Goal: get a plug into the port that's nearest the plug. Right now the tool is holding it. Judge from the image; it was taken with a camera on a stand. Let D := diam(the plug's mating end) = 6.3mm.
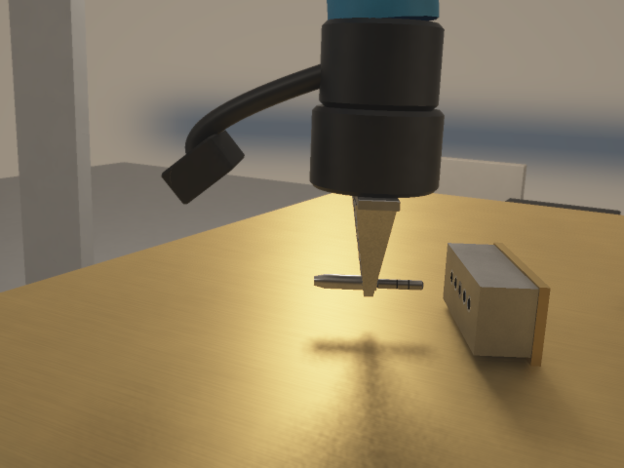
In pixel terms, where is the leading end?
(422, 285)
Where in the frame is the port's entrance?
(455, 283)
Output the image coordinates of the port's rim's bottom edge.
(455, 288)
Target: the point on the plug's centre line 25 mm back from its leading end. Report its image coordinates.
(384, 283)
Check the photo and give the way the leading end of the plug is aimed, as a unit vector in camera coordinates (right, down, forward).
[1.00, 0.04, -0.01]
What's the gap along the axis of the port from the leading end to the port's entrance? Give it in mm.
20.8 mm
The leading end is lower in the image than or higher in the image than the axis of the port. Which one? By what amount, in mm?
2.3 mm lower
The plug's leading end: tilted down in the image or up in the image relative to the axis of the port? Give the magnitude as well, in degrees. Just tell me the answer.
0.2 degrees down
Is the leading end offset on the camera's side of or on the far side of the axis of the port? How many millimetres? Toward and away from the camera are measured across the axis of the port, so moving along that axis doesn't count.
Hard to tell from this view: probably between 4.0 mm to the camera's side and 10.0 mm to the far side. A closer look or another angle would help.
